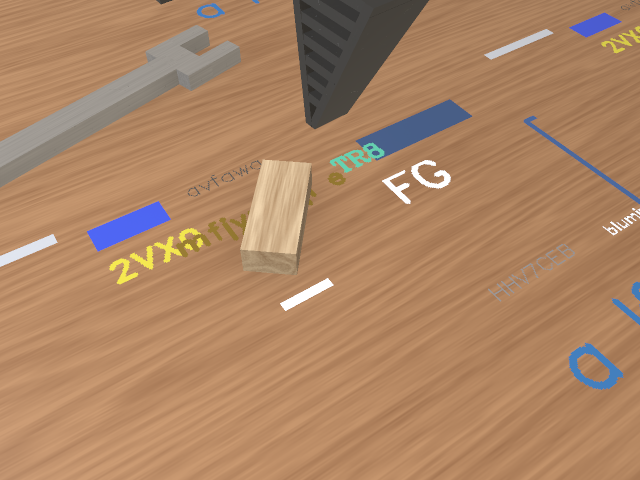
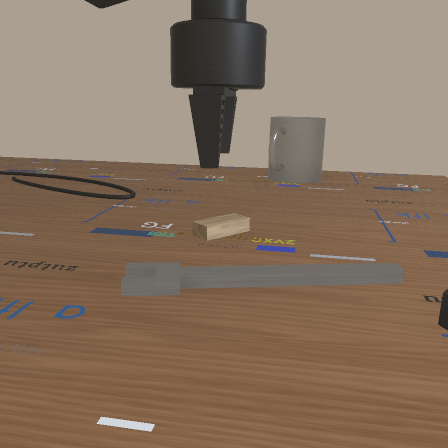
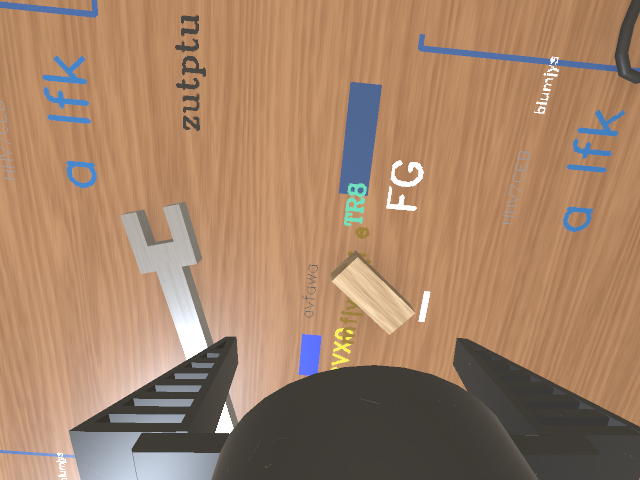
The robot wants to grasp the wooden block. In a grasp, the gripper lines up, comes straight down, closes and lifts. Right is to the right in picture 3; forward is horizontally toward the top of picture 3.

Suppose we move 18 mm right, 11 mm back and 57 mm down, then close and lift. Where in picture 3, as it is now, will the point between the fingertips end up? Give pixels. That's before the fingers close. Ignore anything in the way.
(366, 310)

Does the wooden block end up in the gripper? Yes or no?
No
